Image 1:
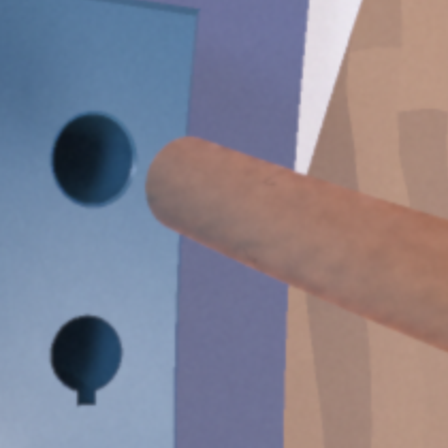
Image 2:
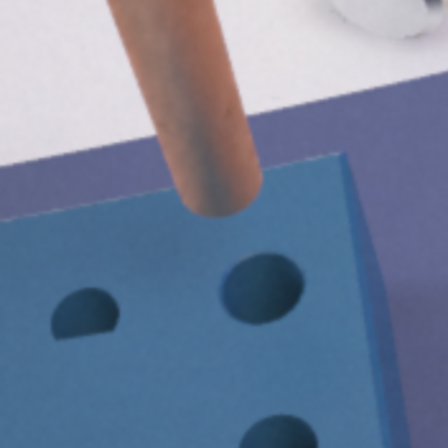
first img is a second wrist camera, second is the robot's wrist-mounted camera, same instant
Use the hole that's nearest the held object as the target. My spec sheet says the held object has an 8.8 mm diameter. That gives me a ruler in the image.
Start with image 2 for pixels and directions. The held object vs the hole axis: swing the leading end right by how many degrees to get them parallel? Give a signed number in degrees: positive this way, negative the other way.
3

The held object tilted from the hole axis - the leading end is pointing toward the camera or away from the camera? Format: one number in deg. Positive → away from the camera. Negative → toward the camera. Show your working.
If it were straight, the held object would be seen about 38° from end-on
It's seen about 32° from end-on
Its rear end leans 38 - 32 = 6° toward the camera, so its leading end points away from the camera
Answer: 6
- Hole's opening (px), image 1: (94, 159)
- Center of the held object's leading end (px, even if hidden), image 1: (181, 181)
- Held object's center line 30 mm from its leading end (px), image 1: (395, 266)
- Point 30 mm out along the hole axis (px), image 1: (230, 196)
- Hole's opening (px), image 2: (261, 286)
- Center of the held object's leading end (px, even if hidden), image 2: (221, 185)
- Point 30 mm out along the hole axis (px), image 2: (195, 131)
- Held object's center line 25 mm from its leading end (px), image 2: (174, 42)
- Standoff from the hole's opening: 20.4 mm
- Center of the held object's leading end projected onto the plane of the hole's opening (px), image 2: (263, 285)
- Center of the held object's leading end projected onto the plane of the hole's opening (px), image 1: (96, 158)
